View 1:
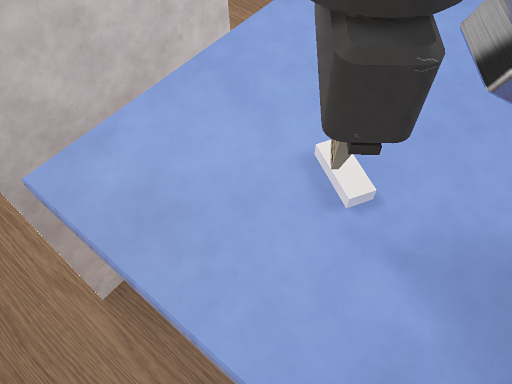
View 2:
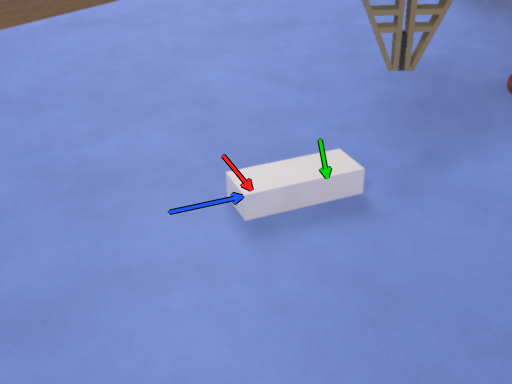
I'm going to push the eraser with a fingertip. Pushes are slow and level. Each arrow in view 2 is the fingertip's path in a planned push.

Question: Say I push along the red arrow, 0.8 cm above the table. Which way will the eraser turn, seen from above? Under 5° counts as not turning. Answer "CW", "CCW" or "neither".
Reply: CCW
